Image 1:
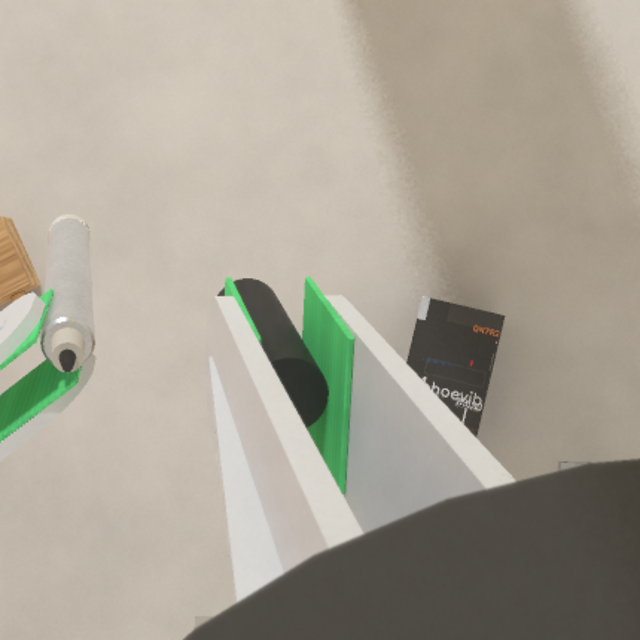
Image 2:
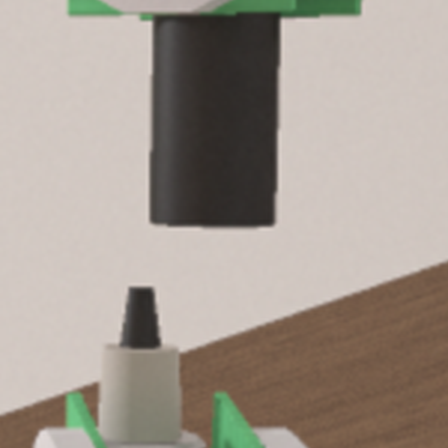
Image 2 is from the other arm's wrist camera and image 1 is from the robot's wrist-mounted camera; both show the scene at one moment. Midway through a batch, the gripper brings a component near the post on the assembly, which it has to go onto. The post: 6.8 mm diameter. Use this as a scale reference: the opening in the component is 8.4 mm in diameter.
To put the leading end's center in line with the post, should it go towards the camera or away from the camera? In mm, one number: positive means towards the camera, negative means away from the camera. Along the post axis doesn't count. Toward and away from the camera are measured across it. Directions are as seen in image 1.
-5.6
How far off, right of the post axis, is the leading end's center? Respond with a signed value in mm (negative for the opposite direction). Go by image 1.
34.3
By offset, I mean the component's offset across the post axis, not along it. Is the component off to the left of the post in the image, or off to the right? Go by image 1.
It's off to the right.
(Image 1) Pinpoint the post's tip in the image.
(67, 367)
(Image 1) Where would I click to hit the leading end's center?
(245, 309)
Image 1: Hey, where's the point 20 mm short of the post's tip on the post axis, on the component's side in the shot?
(66, 411)
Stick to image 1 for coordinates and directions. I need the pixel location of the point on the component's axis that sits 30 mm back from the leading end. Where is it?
(276, 372)
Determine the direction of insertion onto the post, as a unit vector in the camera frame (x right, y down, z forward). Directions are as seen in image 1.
[0.00, -0.24, 0.97]
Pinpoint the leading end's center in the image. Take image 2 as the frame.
(212, 224)
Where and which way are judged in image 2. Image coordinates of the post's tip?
(141, 287)
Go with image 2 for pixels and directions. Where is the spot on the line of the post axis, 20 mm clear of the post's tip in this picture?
(144, 40)
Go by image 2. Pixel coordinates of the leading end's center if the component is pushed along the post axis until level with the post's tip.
(211, 257)
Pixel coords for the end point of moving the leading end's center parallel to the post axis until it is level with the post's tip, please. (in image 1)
(243, 303)
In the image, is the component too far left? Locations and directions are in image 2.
No
